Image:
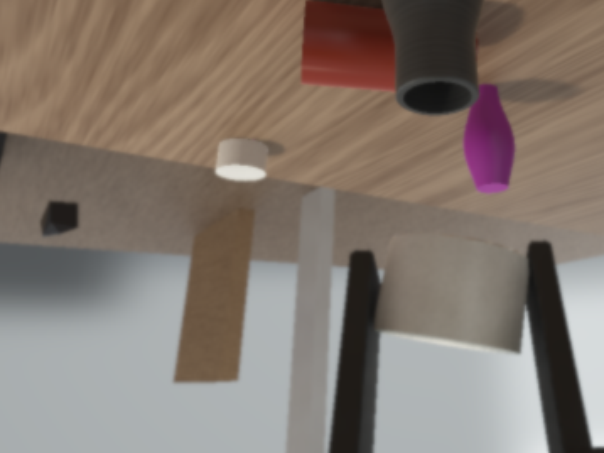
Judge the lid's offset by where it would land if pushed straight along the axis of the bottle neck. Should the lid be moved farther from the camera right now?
Yes
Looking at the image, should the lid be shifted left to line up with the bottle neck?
Yes
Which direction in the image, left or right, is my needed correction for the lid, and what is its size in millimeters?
Left, 3.0 mm
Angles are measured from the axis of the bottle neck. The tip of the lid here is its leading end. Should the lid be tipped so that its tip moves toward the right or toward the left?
Its tip should move toward the left.
